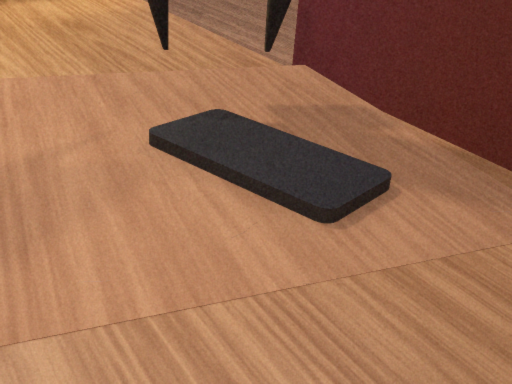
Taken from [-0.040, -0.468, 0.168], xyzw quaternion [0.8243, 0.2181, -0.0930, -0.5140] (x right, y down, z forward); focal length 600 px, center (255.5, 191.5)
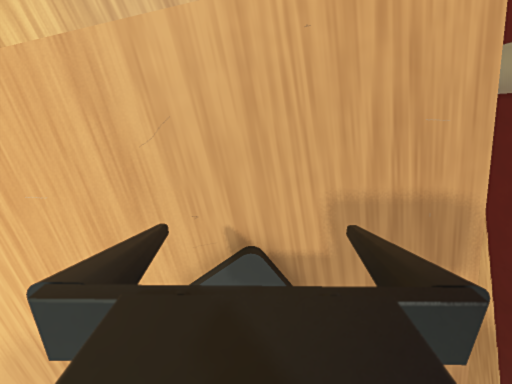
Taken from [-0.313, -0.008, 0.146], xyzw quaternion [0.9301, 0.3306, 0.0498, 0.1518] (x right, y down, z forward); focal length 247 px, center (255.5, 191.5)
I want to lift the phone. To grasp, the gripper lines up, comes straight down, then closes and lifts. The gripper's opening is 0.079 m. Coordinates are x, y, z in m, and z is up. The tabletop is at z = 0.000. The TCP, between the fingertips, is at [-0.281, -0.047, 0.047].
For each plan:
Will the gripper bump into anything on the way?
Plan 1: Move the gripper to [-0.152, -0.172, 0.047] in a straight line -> No
